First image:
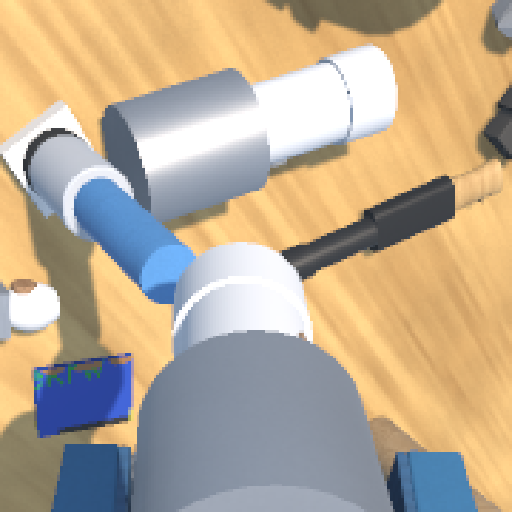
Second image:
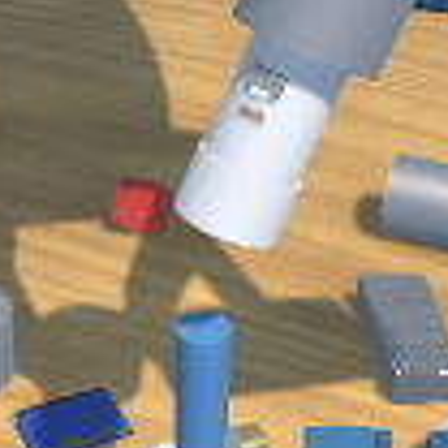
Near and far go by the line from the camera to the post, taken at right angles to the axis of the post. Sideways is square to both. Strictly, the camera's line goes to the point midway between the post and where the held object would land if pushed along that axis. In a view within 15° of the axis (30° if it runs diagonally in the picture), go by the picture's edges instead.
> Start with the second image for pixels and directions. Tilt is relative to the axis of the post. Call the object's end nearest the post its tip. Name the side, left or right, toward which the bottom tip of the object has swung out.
left
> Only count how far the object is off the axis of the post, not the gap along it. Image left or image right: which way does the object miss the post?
Image right
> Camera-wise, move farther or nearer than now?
Farther
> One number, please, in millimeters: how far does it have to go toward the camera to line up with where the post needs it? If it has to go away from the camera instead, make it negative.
-6.0 mm
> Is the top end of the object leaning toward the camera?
No
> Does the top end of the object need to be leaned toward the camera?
Yes
